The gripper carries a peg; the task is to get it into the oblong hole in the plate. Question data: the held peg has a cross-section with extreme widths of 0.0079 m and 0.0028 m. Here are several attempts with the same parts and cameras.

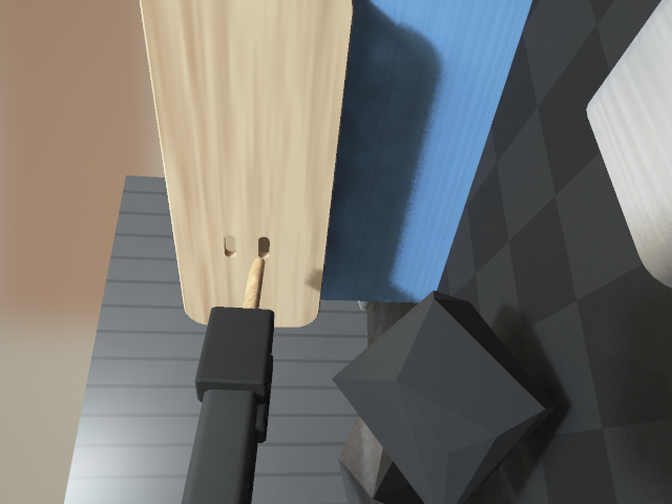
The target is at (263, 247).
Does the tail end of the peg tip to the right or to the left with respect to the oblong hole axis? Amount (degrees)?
left, 2°
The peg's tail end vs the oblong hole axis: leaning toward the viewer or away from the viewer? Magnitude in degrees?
away, 1°
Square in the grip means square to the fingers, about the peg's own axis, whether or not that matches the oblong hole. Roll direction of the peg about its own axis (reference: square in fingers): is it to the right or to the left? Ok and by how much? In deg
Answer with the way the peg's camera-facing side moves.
right, 19°
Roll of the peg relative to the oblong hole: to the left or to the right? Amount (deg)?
right, 19°

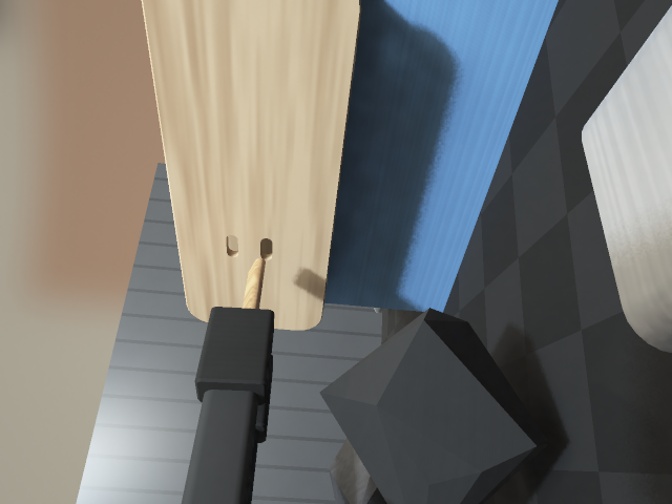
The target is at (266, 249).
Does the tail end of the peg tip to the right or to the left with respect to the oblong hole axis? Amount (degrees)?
right, 2°
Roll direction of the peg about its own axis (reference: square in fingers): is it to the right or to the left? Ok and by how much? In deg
right, 22°
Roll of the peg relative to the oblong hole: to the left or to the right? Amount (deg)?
right, 22°

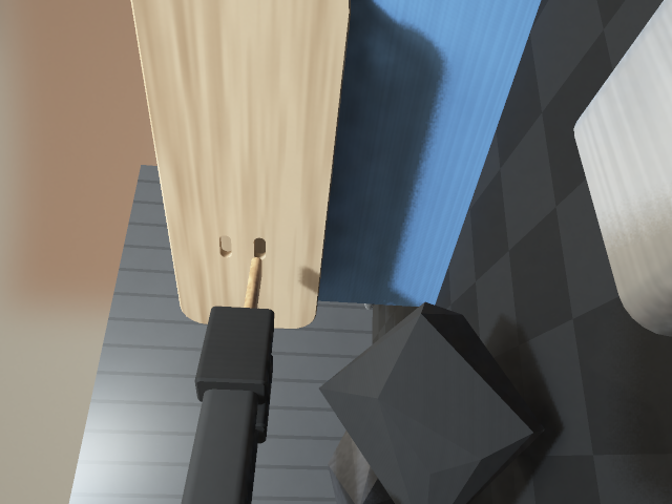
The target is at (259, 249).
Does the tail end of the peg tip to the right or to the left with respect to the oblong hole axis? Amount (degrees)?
0°
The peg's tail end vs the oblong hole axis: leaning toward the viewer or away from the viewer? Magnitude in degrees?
0°
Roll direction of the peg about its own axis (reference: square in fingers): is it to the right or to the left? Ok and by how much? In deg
0°
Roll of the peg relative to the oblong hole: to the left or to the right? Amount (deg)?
0°

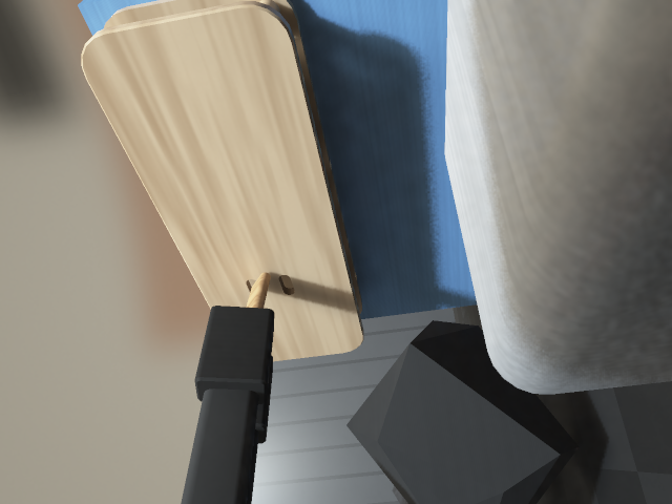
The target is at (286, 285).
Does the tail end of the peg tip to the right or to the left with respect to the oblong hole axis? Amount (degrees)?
left, 3°
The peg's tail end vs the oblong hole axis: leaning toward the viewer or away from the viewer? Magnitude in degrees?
toward, 10°
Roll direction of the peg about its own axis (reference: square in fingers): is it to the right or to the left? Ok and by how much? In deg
right, 28°
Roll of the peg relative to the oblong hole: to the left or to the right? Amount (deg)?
right, 44°
